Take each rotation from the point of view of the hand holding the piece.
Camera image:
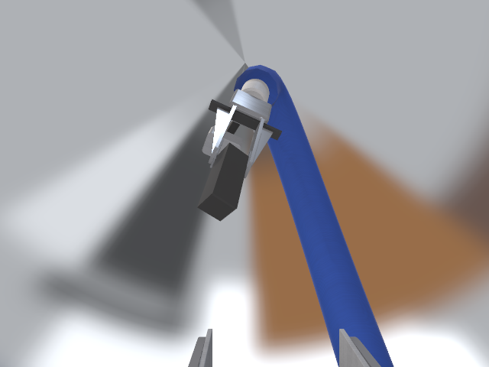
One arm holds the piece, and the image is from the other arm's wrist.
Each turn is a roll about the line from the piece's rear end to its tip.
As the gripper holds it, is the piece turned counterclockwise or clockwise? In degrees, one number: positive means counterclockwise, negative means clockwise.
16
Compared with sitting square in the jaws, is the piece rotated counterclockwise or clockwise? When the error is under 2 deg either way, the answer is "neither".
counterclockwise
